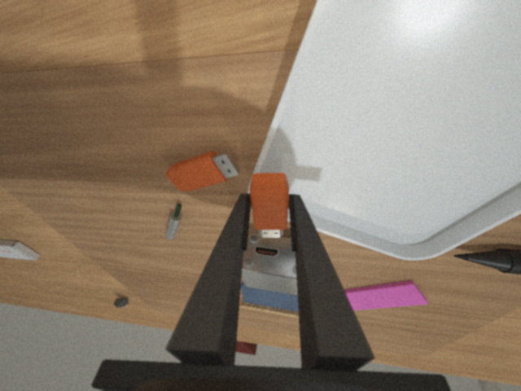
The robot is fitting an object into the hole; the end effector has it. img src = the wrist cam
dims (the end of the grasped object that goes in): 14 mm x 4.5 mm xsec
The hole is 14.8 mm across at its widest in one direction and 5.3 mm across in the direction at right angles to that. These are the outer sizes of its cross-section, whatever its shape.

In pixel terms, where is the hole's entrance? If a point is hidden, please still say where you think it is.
[266, 251]

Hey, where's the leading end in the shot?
[271, 234]

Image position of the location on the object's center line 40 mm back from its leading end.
[269, 182]

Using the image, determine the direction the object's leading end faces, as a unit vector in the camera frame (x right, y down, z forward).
[0.06, 0.72, 0.69]

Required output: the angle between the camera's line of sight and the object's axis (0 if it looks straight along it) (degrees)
36 degrees

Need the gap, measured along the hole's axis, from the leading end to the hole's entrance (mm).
21 mm

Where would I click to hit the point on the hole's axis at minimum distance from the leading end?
[266, 232]

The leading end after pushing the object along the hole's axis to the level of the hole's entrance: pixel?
[270, 253]

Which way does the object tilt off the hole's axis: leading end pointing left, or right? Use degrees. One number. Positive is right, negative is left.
2

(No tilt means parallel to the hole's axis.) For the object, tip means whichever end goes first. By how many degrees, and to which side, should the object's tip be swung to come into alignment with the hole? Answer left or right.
2 degrees, left

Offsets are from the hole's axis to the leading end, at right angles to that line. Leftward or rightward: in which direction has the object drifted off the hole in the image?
Rightward

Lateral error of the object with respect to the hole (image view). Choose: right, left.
Right

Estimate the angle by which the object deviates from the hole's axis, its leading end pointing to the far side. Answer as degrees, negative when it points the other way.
-1

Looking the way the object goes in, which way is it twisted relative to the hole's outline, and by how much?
Counterclockwise, 8°

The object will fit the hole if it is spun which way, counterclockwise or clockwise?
clockwise
